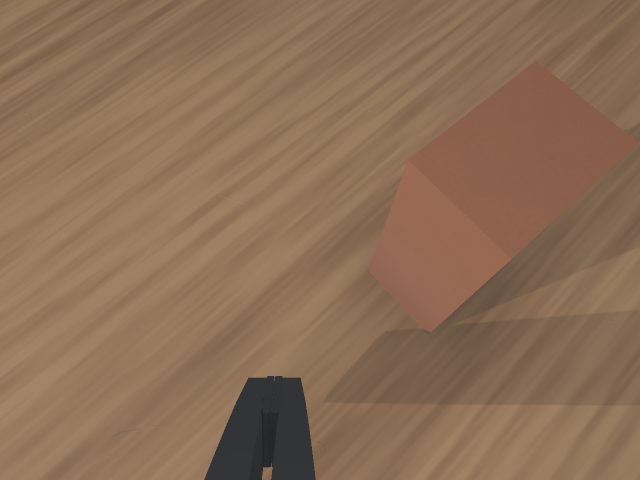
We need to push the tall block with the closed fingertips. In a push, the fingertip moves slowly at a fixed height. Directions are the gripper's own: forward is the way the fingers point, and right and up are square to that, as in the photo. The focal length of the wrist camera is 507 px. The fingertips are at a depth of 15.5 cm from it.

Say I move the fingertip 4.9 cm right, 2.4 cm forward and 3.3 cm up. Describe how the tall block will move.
It slides along with almost no turn.

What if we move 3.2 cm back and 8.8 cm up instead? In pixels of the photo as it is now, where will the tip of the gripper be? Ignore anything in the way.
[259, 103]
